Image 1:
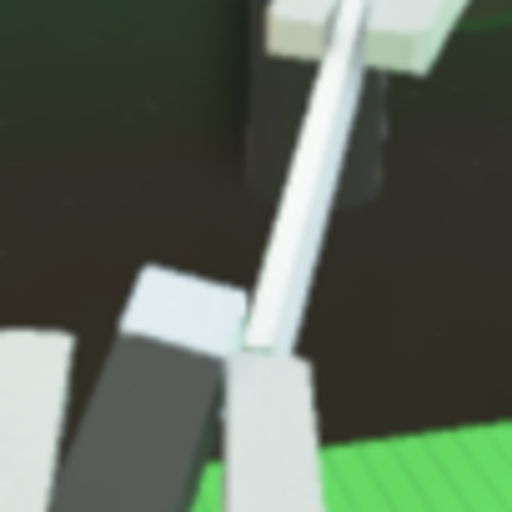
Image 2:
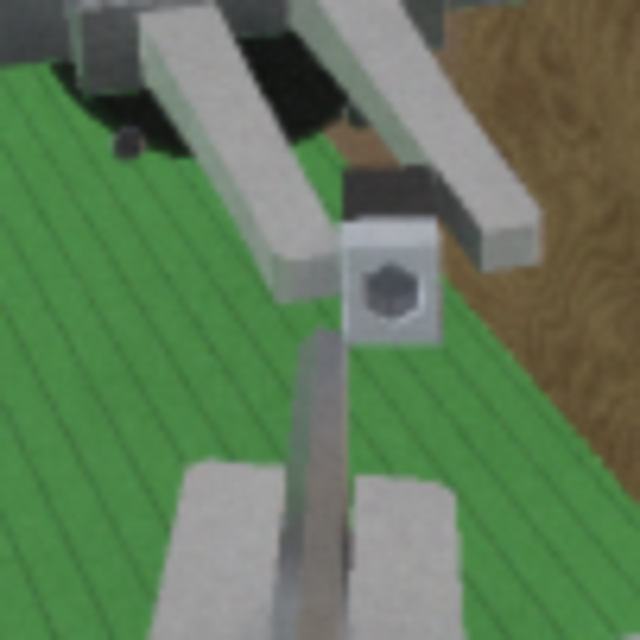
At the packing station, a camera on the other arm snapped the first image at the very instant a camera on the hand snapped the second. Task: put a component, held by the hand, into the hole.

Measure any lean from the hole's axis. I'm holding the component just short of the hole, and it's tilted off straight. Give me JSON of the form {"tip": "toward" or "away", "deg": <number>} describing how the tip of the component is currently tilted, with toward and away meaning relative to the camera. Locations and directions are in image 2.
{"tip": "away", "deg": 4}

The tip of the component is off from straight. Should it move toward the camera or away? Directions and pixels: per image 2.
toward

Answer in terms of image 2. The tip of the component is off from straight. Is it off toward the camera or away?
away

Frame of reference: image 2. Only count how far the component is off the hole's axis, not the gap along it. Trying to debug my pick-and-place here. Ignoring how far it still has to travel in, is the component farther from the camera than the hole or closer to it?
Farther

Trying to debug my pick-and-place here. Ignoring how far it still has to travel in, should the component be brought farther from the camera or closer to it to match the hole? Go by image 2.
Closer

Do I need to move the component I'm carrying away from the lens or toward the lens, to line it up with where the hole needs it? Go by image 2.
I need to move it toward the lens.

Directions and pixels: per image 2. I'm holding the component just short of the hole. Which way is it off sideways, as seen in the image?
Left.

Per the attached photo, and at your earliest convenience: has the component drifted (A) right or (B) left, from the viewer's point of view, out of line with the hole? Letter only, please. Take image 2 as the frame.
B

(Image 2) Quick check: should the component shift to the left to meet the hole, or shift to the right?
It should shift to the right.
